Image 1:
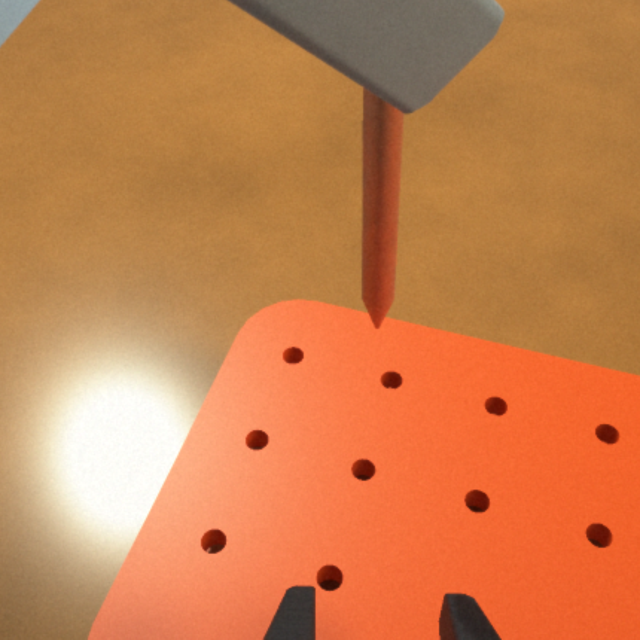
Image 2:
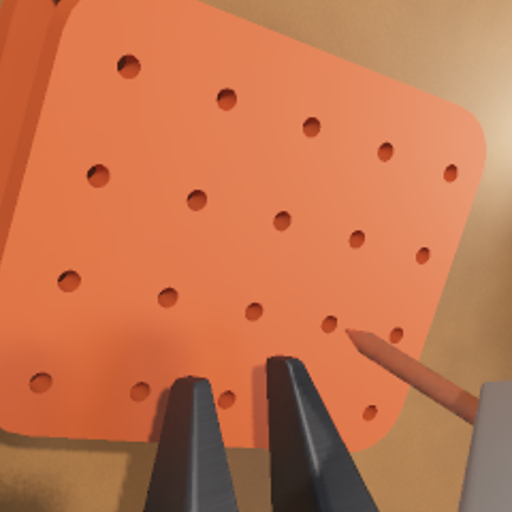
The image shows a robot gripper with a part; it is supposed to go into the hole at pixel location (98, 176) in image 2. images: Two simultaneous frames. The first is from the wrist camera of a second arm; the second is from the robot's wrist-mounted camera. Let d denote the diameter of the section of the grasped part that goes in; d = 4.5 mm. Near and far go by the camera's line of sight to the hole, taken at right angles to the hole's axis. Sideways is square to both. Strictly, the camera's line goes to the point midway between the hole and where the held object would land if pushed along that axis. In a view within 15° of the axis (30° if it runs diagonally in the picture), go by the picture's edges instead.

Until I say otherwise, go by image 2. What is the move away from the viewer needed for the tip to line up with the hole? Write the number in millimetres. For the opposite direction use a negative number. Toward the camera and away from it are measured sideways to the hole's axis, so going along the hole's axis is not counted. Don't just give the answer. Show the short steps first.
Image 2: tip at x=346, y=330, hole at x=98, y=176
Image 1: tip at x=377, y=327, hole at x=257, y=439
Let g be the gap along the axis, d the offset away from image 2's camera, and s the offset downward in image 2
s ≈ 1.6 mm
In image 2 it looks 51.4 mm out along the axis: 0.48 g + 0.88 d - 0.01 s = 51.4
In image 1 it looks 13.0 mm out along the axis: 0.53 g - 0.58 d - 0.61 s = 13.0
Solving: g = 56.6 mm, d = 27.6 mm
Answer: -27.6

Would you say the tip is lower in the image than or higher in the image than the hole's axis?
lower

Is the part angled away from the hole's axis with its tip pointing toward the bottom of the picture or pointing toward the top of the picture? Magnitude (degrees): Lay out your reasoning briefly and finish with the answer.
Tip at x=346, y=330
30 mm back along its center line: x=442, y=391
If it were straight, that would be at x=444, y=388
The difference has a component of 3.6 px toward the bottom of the picture
At about 5.61 px/mm, that's 3.6 / 5.61 = 0.6 mm
Its tail end leans asin(0.6 / 30) = 1° that way, so its tip points toward the top of the picture
Answer: up, 1 degree
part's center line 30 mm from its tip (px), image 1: x=381, y=166
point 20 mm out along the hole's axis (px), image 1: x=249, y=382
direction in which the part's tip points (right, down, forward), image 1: [0.04, 0.71, 0.71]
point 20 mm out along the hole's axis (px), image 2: x=145, y=203
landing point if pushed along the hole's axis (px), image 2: x=198, y=243
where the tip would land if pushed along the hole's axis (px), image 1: x=367, y=516

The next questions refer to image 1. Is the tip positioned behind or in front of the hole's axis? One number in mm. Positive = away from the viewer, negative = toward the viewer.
-18.1

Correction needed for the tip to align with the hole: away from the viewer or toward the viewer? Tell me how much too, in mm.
away, 18.1 mm
